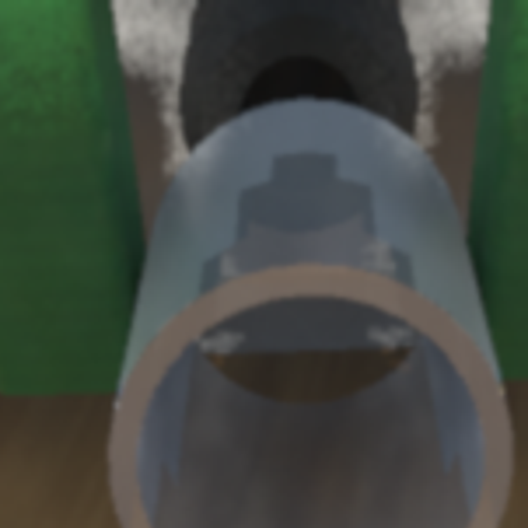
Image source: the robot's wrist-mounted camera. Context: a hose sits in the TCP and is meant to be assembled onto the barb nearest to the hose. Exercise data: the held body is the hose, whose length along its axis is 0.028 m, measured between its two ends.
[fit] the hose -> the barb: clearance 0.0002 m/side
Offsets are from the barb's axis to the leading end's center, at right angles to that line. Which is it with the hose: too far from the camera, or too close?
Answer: Too far from the camera, 5 mm.
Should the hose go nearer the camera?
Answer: Yes
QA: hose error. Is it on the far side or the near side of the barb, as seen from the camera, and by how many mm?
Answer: Far side, 5 mm
